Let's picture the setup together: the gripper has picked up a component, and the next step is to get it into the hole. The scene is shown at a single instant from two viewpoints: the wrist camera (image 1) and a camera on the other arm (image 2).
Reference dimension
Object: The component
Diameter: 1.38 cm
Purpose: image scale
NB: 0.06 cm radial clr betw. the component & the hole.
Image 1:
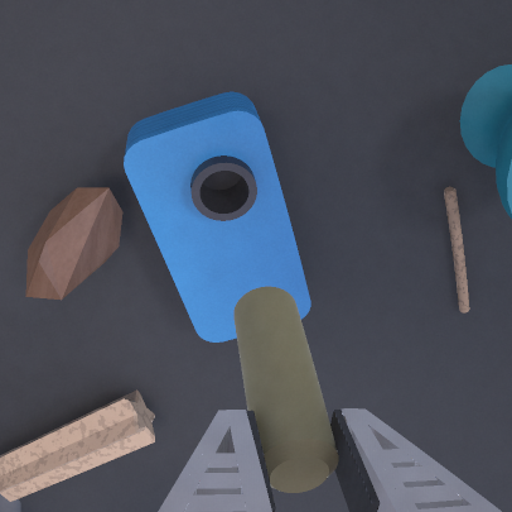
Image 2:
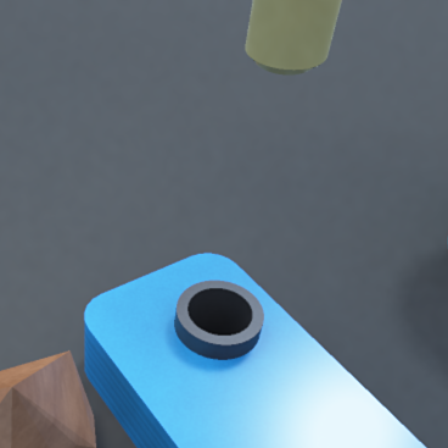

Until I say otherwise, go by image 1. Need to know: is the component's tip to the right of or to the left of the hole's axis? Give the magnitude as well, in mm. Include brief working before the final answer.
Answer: Tip at x=264, y=307, hole at x=224, y=192
Gap along the axis ≈ 60.7 mm
Pushed straight in, it lands at x=236, y=184
Its miss has a component of 14.0 px to the right
Scale that way ≈ 3.3 px/mm
Offset = 14.0 / 3.3 = 4.2 mm
Final answer: 4.2 mm right
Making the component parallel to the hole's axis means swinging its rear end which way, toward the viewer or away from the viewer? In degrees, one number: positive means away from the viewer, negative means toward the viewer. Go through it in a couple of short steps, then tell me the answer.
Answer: Tip at x=264, y=307
30 mm back along its center line: x=286, y=407
If it were straight, that would be at x=285, y=410
The difference has a component of 2.6 px toward the viewer
At about 3.64 px/mm, that's 2.6 / 3.64 = 0.7 mm
Its rear end leans asin(0.7 / 30) = 1° that way, so its tip points away from the viewer
Final answer: 1
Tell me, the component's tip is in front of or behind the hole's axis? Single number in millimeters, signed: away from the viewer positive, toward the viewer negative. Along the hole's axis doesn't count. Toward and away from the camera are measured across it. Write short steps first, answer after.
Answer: Image 1: tip at x=264, y=307, hole at x=224, y=192
Image 2: tip at x=283, y=61, hole at x=220, y=311
Let g be the gap along the axis, d the offset away from image 1's camera, and s the offset to the right in image 1
s ≈ 4.2 mm
In image 1 it looks 25.8 mm out along the axis: 0.46 g + 0.89 d - 0.02 s = 25.8
In image 2 it looks 44.6 mm out along the axis: 0.68 g - 0.56 d + 0.46 s = 44.6
Solving: g = 60.8 mm, d = -2.3 mm
Final answer: -2.3
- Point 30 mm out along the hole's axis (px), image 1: x=233, y=244
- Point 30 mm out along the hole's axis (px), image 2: x=240, y=211
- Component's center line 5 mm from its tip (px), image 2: x=289, y=33
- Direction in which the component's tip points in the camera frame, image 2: [0.02, 0.71, 0.71]
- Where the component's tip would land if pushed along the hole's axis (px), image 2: x=231, y=299
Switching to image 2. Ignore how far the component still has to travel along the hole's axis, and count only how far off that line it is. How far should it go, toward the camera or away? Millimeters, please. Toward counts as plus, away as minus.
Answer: +4.3 mm
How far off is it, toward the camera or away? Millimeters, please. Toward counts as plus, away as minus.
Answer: -4.3 mm
